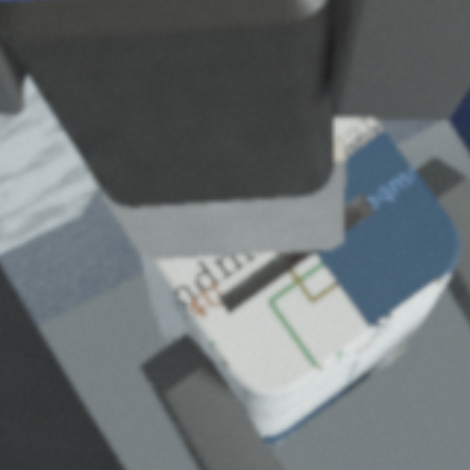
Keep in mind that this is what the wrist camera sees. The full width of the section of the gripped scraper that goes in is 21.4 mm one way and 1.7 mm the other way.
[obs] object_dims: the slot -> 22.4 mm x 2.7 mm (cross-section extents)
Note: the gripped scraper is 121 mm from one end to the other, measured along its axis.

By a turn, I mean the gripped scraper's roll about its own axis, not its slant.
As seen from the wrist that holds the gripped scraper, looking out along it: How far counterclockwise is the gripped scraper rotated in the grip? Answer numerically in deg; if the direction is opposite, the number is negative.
3.9
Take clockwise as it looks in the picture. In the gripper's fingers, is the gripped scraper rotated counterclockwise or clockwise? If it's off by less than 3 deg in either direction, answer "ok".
counterclockwise
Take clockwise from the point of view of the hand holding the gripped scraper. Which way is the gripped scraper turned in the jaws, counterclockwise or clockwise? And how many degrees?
3.9 deg counterclockwise
